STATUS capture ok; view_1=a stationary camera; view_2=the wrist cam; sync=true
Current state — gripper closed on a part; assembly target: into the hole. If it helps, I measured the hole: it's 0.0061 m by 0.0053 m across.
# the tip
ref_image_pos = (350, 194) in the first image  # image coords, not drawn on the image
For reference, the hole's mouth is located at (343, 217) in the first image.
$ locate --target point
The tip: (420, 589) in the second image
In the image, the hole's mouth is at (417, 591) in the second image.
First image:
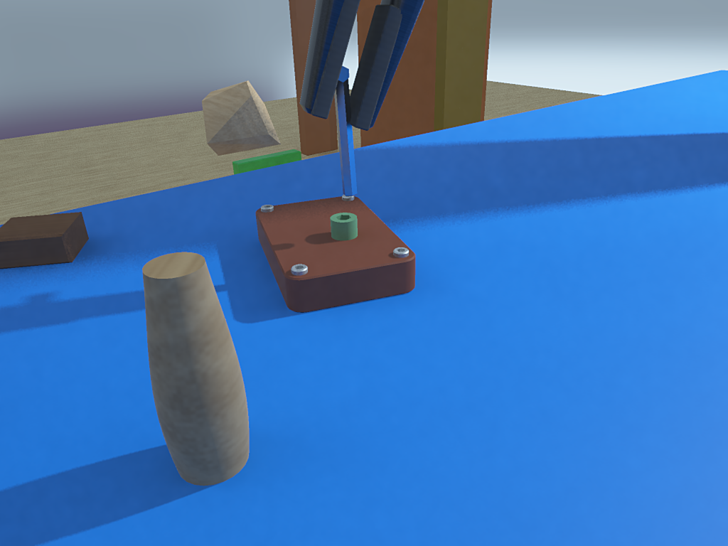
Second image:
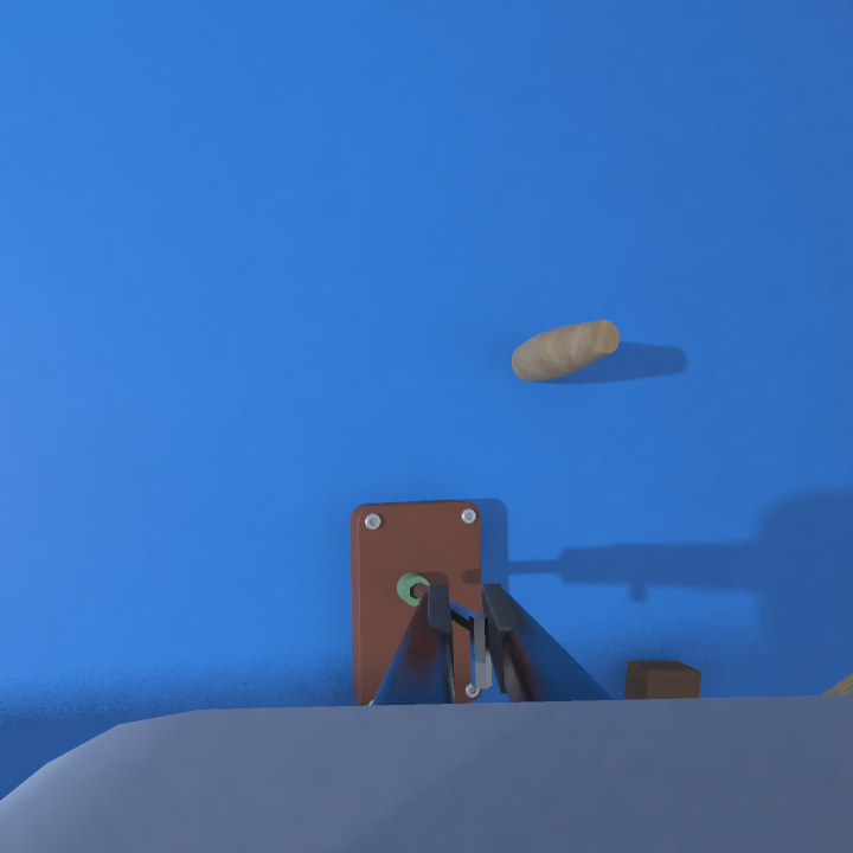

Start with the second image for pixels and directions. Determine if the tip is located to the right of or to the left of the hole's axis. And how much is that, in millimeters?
left, 2.2 mm
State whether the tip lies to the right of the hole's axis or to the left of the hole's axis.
left
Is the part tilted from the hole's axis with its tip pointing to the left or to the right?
left
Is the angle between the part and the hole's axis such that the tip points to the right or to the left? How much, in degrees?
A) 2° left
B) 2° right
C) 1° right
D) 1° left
A
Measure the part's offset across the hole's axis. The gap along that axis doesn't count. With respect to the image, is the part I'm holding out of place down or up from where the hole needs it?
up
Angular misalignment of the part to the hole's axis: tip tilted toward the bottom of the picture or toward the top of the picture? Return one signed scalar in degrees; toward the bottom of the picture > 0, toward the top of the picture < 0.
0
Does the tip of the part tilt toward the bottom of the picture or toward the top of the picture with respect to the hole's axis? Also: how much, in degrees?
0°
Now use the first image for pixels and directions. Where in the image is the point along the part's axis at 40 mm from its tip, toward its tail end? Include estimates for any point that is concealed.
(341, 83)
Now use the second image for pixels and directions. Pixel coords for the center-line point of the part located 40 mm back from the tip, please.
(473, 622)
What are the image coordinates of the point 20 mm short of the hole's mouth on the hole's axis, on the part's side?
(436, 605)
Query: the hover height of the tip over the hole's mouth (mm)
10.0 mm
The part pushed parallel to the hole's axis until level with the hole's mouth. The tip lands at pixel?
(411, 583)
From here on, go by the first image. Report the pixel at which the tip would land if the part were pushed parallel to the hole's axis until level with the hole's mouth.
(351, 219)
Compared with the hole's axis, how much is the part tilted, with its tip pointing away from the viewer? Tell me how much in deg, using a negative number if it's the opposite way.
1
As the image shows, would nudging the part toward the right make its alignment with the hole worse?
Yes
